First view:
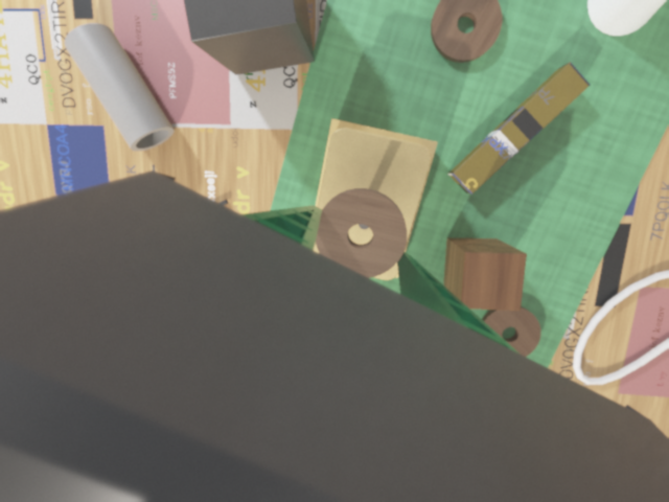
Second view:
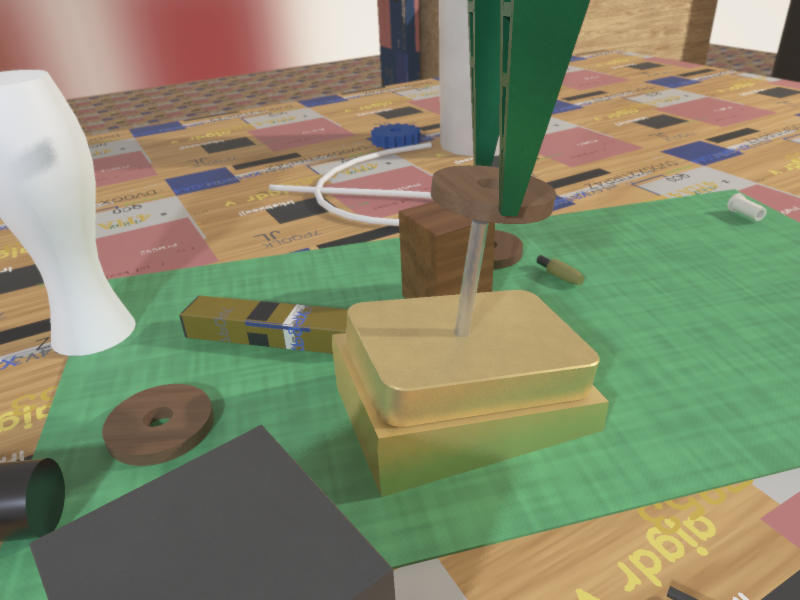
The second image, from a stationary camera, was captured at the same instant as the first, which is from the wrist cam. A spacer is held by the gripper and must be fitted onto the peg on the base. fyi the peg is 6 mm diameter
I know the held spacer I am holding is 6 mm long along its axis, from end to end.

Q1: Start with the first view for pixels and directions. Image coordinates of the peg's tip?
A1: (364, 223)
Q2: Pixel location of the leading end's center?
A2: (360, 232)
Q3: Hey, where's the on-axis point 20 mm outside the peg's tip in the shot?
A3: (362, 235)
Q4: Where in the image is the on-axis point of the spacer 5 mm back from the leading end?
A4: (360, 235)
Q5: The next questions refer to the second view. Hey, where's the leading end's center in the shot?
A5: (491, 201)
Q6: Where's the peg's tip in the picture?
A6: (480, 221)
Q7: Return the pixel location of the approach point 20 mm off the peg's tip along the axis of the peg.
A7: (489, 166)
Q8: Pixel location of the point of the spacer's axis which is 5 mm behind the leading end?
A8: (493, 187)
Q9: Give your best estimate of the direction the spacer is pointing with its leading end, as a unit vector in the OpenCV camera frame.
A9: [-0.10, 0.88, 0.47]
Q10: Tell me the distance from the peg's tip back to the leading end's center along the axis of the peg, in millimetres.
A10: 7.8 mm
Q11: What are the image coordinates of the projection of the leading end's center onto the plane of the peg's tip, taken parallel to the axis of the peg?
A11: (487, 221)
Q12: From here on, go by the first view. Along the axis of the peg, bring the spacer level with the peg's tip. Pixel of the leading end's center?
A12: (361, 228)
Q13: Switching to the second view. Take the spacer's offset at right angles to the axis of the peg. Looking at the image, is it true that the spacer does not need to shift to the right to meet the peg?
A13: Yes
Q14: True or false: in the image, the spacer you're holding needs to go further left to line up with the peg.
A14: True
